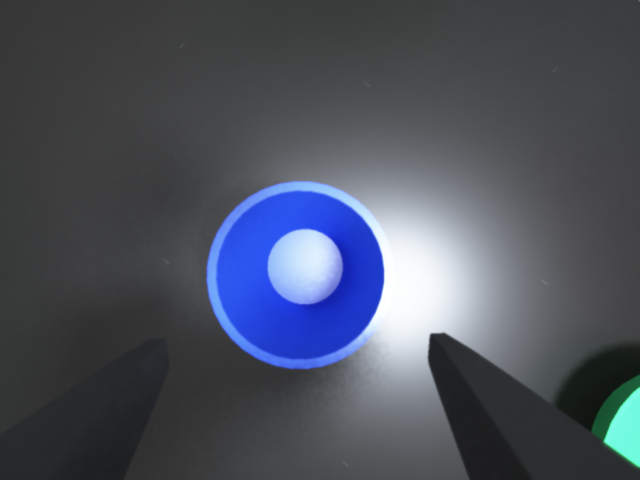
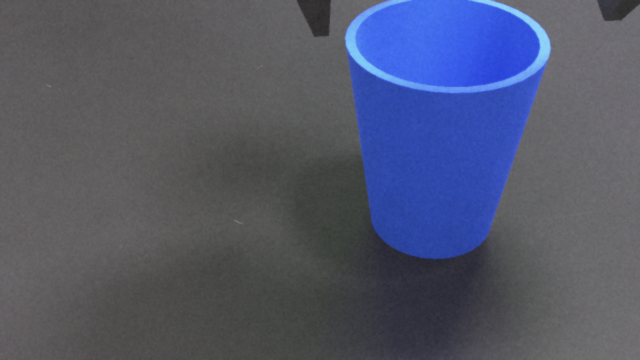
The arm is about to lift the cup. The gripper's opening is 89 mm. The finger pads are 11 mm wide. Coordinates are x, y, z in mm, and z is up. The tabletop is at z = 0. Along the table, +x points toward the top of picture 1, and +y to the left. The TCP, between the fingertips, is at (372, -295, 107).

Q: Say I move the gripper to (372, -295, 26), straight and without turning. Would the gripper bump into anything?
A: No.

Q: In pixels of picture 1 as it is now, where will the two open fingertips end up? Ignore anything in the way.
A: (221, 314) and (386, 311)

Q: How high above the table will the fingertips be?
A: 26 mm
